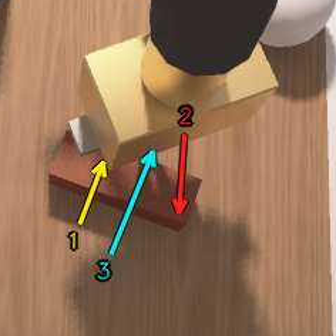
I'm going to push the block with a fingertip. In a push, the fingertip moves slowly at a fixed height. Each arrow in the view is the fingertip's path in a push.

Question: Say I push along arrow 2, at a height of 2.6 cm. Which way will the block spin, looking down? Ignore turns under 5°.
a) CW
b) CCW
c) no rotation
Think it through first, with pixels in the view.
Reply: The push goes from (184, 135) to (179, 212).
In the view, it goes mostly down.
The center of mass is at (123, 181).
The push's line passes right of the center of mass.
Pushing down, right of the center of mass, turns it clockwise.
Answer: a
